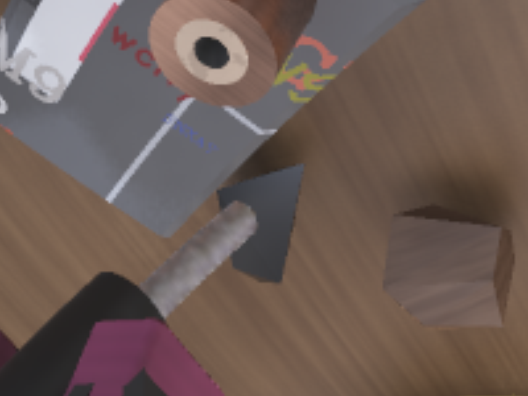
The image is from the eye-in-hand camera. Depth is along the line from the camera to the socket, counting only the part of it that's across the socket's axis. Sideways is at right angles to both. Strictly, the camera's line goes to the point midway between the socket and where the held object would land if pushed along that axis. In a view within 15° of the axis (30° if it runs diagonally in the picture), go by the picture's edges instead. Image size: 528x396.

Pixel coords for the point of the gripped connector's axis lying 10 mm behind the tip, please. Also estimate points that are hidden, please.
[184, 270]
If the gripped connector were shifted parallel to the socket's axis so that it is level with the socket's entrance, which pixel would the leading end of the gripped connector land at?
[301, 101]
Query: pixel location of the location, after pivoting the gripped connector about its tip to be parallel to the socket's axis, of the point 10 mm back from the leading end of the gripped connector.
[212, 292]
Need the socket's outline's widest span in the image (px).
39 px
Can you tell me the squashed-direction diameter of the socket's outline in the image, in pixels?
29 px
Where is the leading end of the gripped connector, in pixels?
[246, 214]
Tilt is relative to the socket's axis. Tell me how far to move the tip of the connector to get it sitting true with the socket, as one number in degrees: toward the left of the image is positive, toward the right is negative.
20°
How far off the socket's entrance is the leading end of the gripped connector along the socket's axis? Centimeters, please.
1.7 cm
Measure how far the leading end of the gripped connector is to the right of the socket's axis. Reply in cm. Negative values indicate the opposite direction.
+1.2
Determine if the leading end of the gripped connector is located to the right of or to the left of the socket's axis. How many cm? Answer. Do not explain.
Right, 1.2 cm
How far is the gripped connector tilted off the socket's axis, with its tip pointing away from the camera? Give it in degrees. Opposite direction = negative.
+2
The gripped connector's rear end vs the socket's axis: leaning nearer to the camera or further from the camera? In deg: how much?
Nearer, 2°
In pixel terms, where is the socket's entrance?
[211, 52]
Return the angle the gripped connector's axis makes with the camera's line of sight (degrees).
54°
